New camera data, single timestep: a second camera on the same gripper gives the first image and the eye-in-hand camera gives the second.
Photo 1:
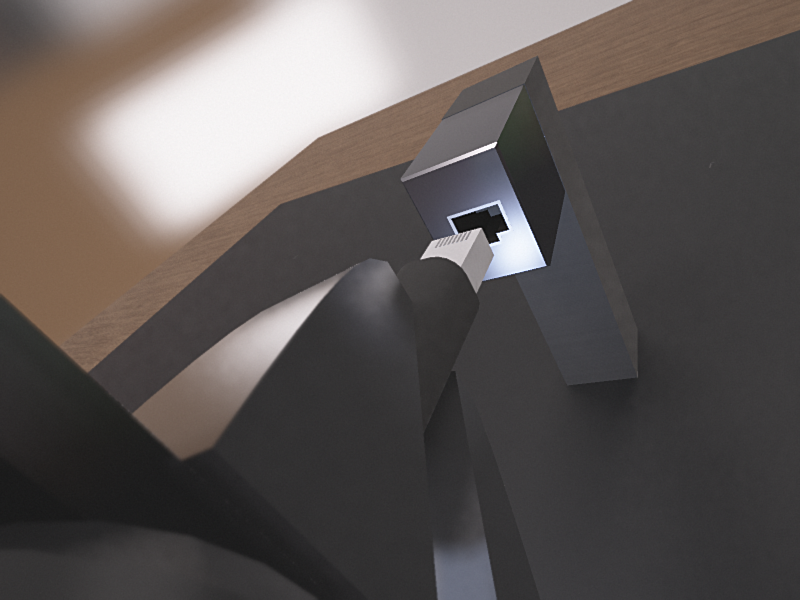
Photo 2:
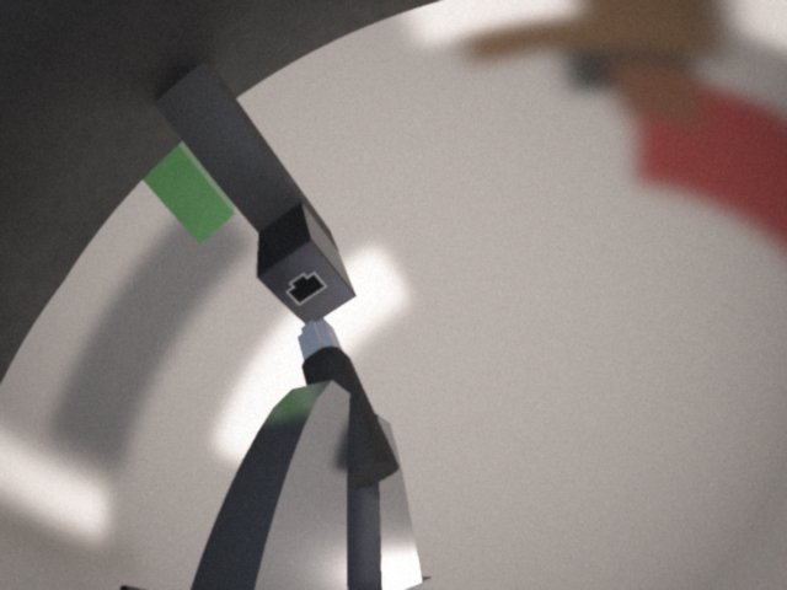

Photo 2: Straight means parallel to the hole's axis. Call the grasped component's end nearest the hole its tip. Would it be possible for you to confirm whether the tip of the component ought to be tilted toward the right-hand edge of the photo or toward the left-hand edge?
It ought to be tilted toward the right-hand edge.

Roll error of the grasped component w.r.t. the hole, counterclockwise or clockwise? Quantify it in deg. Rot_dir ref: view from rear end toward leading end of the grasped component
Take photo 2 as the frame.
0°

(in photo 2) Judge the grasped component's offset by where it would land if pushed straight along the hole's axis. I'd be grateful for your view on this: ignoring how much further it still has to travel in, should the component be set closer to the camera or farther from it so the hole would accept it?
closer
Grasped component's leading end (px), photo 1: x=462, y=247
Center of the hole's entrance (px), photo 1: x=479, y=224
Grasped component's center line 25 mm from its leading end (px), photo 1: x=420, y=324
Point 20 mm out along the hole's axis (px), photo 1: x=459, y=272
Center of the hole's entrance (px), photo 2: x=306, y=289
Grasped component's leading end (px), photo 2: x=315, y=331
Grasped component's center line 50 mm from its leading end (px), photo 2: x=364, y=463
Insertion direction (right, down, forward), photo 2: [-0.34, -0.58, 0.74]
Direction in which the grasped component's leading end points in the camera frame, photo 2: [-0.40, -0.57, 0.72]
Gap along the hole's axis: 0.0184 m
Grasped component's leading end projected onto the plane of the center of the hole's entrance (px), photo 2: x=308, y=300
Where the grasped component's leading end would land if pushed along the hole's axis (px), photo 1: x=481, y=204

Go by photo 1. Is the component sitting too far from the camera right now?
No

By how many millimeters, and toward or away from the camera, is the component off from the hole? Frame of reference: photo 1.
5.1 mm toward the camera.
